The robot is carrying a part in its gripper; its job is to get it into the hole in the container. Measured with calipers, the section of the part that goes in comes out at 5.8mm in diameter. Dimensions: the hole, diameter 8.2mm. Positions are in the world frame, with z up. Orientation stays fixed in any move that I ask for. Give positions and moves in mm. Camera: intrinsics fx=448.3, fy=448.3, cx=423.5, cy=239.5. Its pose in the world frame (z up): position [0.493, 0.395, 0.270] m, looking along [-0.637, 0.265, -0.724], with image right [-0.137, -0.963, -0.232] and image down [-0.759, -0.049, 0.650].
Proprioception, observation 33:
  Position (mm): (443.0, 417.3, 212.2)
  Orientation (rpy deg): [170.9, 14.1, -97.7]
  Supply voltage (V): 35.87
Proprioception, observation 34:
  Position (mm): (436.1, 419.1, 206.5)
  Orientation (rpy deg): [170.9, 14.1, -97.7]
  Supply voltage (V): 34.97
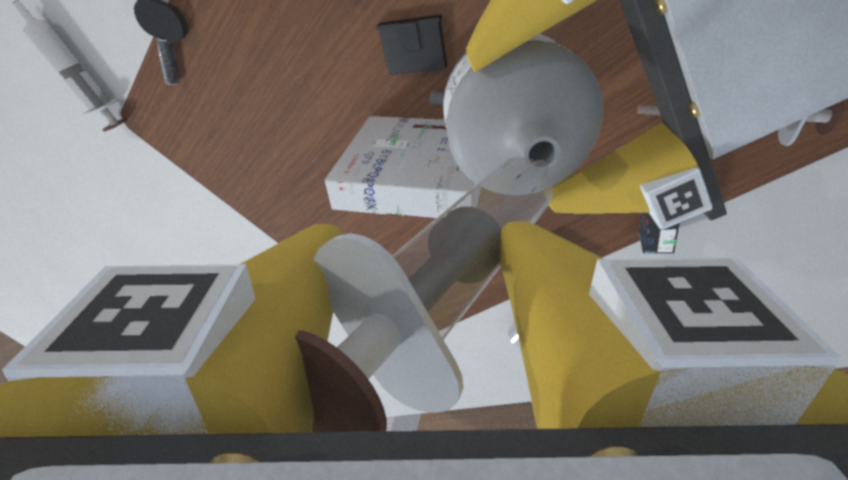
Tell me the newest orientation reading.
[170.9, 14.1, -97.7]
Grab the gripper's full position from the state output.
(436.1, 419.1, 206.5)
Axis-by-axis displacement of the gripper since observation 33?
(-6.9, 1.8, -5.7)
